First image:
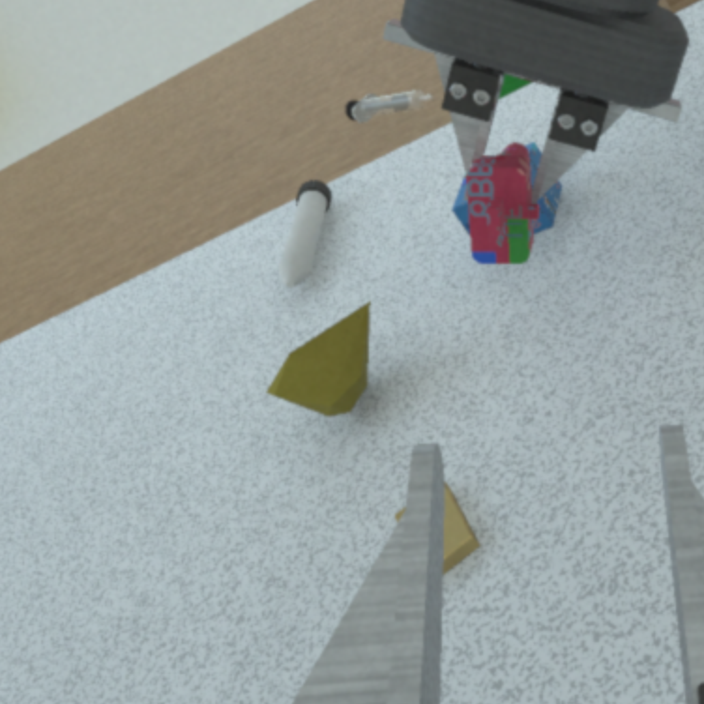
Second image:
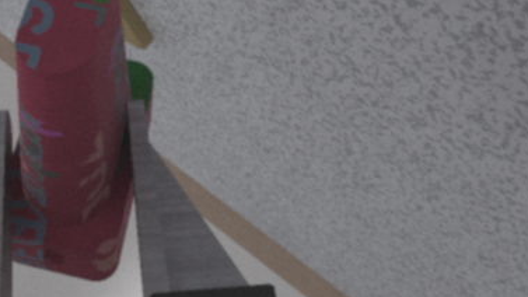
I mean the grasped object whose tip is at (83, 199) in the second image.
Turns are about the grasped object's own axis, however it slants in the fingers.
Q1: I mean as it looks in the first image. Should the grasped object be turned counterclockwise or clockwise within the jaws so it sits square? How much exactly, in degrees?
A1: Clockwise, 17°

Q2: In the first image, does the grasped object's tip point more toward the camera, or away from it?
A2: Toward

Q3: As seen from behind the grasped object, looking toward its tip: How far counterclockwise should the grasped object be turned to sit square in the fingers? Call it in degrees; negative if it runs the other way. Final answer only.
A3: 17

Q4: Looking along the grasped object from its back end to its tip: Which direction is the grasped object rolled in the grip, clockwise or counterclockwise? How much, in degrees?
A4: Clockwise, 17°

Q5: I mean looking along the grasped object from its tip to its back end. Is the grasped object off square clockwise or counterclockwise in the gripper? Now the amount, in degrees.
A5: Counterclockwise, 17°
